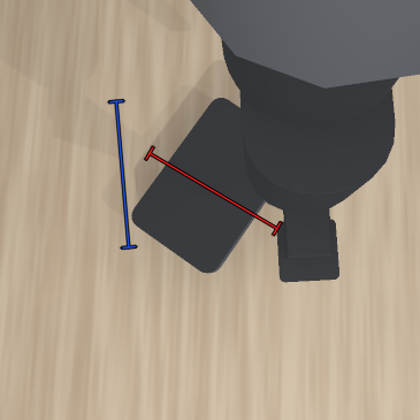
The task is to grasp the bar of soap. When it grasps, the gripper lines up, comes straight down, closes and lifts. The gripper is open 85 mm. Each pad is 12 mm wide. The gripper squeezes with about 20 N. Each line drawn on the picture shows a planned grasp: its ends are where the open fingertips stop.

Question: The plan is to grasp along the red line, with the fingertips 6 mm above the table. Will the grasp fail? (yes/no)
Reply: no
